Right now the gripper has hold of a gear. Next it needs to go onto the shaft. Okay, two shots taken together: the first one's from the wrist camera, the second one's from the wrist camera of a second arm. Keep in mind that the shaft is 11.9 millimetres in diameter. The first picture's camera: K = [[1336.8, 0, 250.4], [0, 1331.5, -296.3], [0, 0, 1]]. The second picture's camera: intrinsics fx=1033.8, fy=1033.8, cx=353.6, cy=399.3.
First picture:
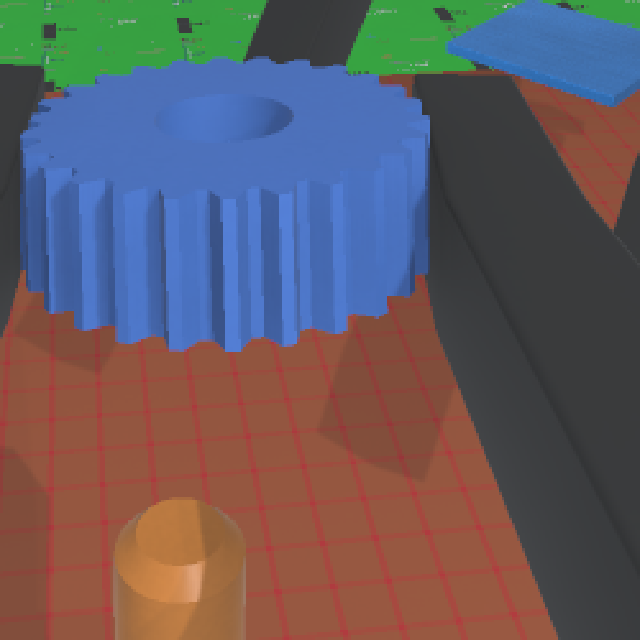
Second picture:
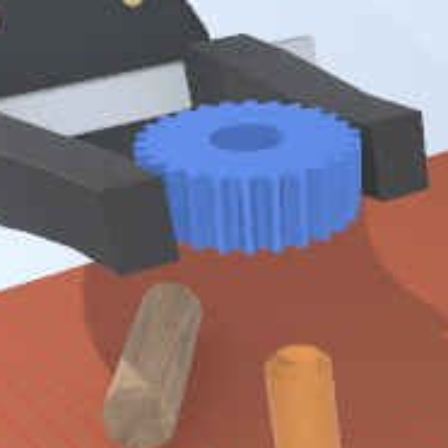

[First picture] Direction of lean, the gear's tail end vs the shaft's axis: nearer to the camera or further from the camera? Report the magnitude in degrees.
Further, 7°
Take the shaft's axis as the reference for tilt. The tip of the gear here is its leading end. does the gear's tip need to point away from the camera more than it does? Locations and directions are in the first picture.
yes
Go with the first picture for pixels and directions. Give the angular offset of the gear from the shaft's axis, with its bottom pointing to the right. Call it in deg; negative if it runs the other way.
2
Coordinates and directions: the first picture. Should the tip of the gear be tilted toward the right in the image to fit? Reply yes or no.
no
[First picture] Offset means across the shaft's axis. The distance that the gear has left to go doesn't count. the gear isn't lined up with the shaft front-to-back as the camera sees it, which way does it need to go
back, away from the camera
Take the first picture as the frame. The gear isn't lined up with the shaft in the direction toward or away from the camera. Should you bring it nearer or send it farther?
Farther
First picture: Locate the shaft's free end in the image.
[180, 530]
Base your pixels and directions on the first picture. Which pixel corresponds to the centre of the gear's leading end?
[227, 247]
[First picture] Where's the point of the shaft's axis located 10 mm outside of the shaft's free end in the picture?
[180, 431]
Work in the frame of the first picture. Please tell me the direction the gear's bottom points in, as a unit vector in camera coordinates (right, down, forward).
[0.03, 1.00, 0.03]
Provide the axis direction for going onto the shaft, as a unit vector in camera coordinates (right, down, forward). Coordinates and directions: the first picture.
[-0.01, 0.99, 0.15]
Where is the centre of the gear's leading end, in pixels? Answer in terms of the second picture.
[251, 205]
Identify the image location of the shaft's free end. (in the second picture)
[296, 355]
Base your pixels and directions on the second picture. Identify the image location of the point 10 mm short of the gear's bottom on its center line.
[248, 146]
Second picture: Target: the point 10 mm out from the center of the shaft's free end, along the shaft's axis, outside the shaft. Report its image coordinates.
[289, 303]
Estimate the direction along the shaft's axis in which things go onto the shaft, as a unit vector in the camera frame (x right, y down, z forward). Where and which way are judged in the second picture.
[0.09, 0.87, 0.49]
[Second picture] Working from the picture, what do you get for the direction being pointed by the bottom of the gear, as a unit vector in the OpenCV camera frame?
[-0.01, 0.83, 0.56]
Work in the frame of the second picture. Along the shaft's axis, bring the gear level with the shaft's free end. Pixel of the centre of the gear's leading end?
[273, 360]
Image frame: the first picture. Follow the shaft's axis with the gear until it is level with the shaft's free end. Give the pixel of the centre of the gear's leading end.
[225, 537]
